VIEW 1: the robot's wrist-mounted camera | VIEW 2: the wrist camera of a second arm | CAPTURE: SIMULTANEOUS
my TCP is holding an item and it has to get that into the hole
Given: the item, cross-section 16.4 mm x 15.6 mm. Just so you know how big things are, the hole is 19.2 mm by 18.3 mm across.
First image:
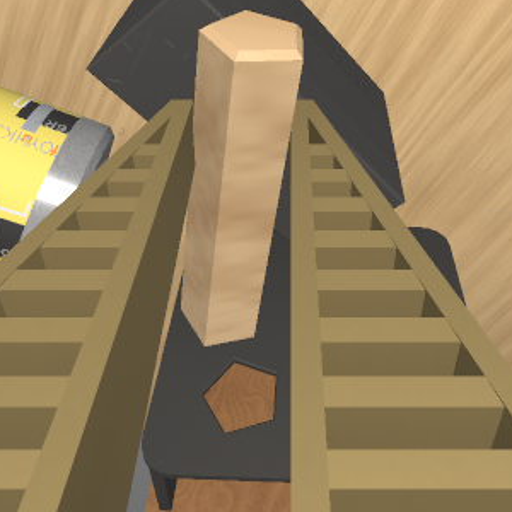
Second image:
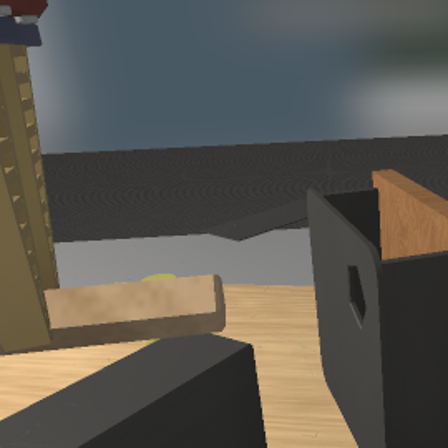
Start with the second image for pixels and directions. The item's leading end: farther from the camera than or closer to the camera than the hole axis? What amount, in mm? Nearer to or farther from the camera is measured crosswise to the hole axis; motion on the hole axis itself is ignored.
4.0 mm closer
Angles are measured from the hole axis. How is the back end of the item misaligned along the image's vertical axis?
Tilted up
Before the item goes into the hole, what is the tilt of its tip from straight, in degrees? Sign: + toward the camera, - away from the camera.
+8°
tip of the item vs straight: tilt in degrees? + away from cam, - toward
-8°
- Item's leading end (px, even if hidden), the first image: [221, 315]
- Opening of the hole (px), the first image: [242, 393]
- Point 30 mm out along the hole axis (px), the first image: [236, 317]
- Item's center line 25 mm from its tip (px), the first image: [232, 230]
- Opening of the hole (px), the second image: [355, 294]
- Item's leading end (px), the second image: [222, 299]
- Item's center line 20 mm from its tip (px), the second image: [144, 307]
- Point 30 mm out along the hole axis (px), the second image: [252, 311]
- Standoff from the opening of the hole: 37.5 mm
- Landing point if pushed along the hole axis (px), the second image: [356, 279]
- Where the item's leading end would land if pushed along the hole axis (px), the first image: [231, 415]
